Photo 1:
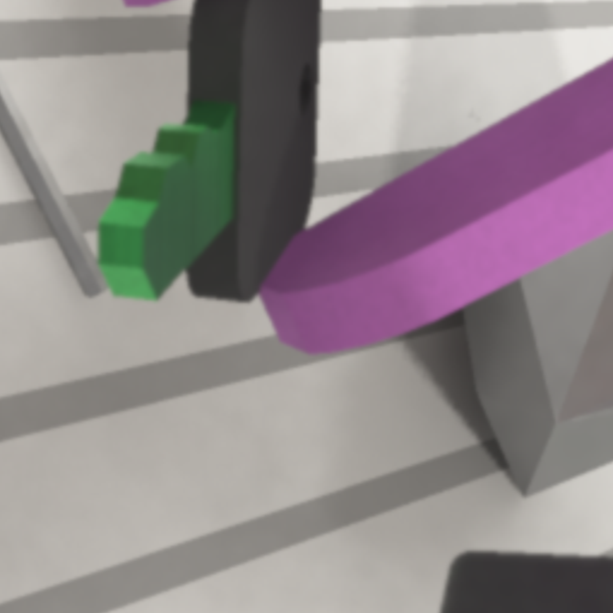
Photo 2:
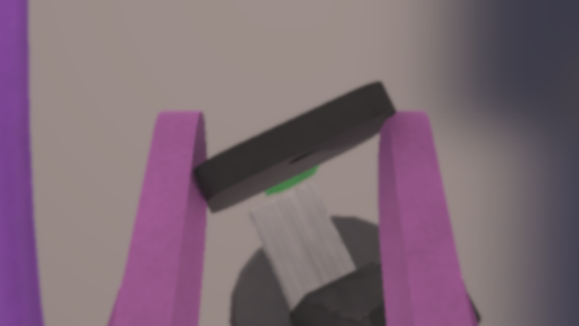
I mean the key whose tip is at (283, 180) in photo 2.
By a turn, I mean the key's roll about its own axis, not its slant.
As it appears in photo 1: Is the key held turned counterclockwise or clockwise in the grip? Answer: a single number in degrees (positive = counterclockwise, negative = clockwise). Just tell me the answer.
-25

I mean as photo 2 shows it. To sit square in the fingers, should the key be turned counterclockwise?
No

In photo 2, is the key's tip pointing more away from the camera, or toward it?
Away
